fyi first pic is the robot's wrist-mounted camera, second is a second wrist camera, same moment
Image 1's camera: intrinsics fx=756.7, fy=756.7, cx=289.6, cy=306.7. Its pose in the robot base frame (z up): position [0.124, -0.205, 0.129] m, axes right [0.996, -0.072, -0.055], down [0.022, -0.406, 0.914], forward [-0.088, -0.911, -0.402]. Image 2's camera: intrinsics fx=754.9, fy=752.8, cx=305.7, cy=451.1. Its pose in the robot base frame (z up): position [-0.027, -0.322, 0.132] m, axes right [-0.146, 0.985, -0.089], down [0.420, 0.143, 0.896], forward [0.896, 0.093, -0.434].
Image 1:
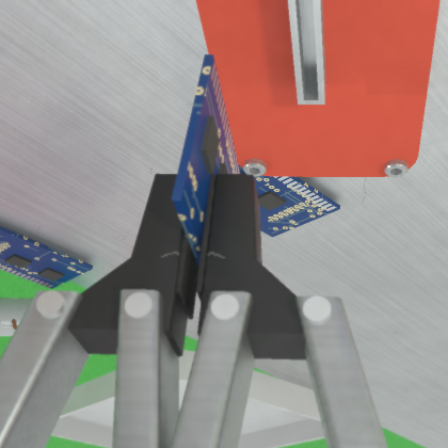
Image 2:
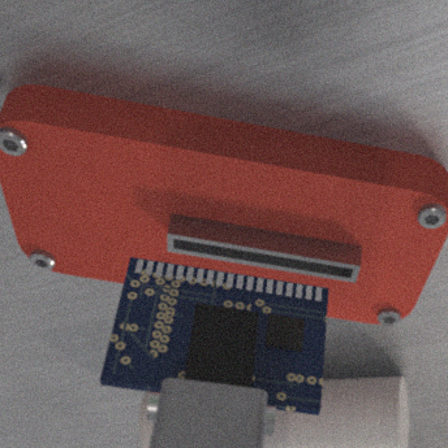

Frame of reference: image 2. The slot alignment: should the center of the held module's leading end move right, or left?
Right

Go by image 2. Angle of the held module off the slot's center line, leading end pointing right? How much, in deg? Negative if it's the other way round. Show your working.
Leading end at (230, 274)
10 mm back along its center line: (224, 312)
If it were straight, that would be at (224, 315)
The difference has a component of 0.5 px right
At about 5.14 px/mm, that's 0.5 / 5.14 = 0.1 mm
Its back end leans asin(0.1 / 10) = 1° that way, so its leading end points left
Answer: -1

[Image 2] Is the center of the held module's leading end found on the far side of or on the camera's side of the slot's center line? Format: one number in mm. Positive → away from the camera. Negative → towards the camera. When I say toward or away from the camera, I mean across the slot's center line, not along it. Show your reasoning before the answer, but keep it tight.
Image 2: leading end at (230, 274), slot at (263, 258)
Image 1: leading end at (226, 125), slot at (306, 32)
Let g be the gap along the axis, d the offset away from image 2's camera, and s the offset to the right in image 2
s ≈ -6.5 mm
In image 2 it looks 4.2 mm out along the axis: 0.77 g + 0.64 d + 0.01 s = 4.2
In image 1 it looks -14.9 mm across the axis (right is positive): 1.0 d - 0.08 s = -14.9
Solving: g = 18.4 mm, d = -15.4 mm
Answer: -15.4

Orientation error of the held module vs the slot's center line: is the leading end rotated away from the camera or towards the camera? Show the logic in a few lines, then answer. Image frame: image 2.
If it were straight, the held module would be seen about 52° from end-on
It's seen about 48° from end-on
Its back end leans 52 - 48 = 4° towards the camera, so its leading end points away from the camera
Answer: Away

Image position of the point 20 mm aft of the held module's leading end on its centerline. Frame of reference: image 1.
(208, 210)

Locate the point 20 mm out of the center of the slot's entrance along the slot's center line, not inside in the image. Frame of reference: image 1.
(301, 112)

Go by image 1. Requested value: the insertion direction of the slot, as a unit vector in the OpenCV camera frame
[0.06, -0.91, 0.40]

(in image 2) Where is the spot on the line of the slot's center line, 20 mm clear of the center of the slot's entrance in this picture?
(253, 329)

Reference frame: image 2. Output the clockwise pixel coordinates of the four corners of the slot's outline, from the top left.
(173, 238), (353, 269), (350, 278), (173, 248)

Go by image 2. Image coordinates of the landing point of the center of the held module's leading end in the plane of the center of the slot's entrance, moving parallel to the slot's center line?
(242, 206)

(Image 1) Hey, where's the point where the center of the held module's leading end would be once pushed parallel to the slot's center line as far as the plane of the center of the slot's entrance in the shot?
(233, 54)

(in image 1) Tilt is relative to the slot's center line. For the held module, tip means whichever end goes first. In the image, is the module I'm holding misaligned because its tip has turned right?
Yes

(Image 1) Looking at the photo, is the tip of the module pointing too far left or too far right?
It's pointing too far right.

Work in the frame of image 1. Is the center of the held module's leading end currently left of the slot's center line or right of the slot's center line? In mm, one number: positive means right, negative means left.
-14.4

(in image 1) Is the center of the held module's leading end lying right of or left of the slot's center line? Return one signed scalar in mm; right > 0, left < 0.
-14.4
